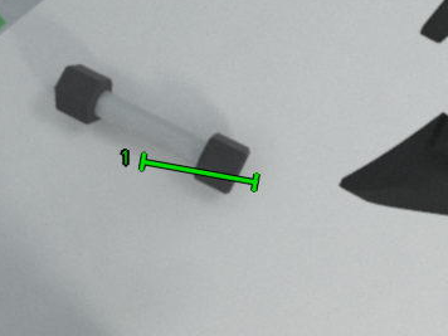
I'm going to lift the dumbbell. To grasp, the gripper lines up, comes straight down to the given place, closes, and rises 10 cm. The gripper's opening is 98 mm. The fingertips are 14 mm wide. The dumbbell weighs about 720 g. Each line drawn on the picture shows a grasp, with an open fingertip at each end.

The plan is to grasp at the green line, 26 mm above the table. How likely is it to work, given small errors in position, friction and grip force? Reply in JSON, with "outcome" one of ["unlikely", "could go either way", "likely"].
{"outcome": "unlikely"}
